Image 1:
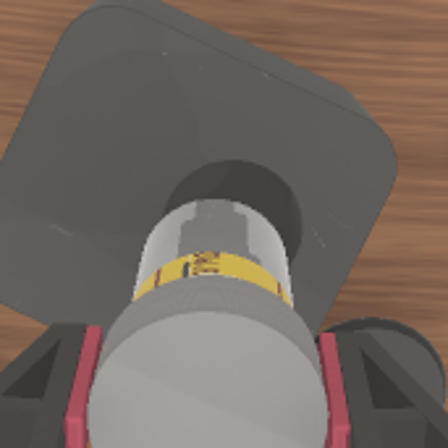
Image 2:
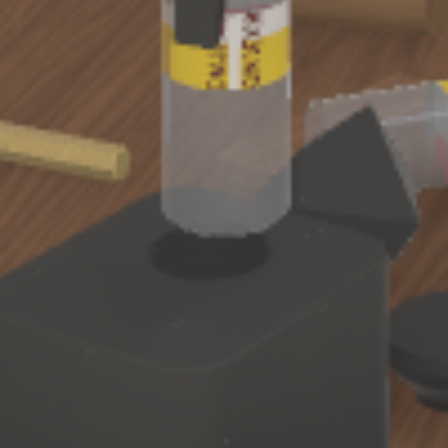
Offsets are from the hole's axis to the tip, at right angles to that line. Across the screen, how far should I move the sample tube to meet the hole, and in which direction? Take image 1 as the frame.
3 mm to the right
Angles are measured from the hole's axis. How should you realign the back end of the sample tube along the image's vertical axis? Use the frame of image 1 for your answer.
Tilt it up
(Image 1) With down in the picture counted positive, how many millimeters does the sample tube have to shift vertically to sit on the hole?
-4 mm
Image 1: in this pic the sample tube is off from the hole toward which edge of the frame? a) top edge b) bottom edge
b
